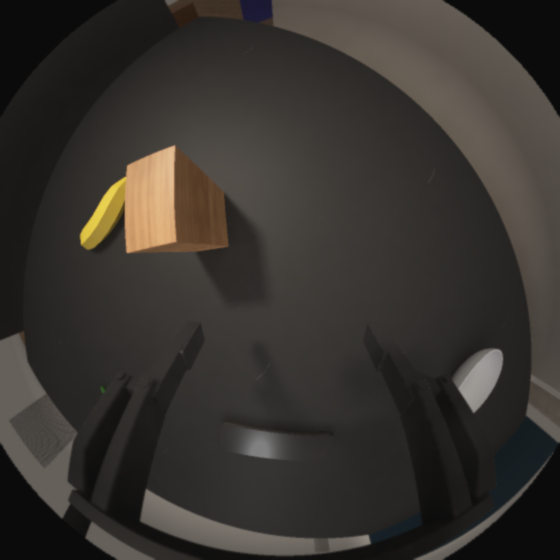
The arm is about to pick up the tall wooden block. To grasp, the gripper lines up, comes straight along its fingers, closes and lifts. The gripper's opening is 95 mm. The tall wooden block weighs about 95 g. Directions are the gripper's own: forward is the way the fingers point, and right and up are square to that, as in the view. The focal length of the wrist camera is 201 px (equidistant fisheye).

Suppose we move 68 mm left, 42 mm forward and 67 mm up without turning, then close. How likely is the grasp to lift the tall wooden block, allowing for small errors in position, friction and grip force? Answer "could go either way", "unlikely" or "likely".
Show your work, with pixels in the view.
Open fingertips: [135, 218] and [252, 206]
Their height above the table: 48 mm
Way in: clear.
The fingers overlap it by 47 mm from their tips.
Width at the pads: 35 mm
Once gripped, the pads press on it about 5° from head-on.
Weight: about 95 g
Center of mass: [185, 212]
The pads can hold that.
Answer: likely
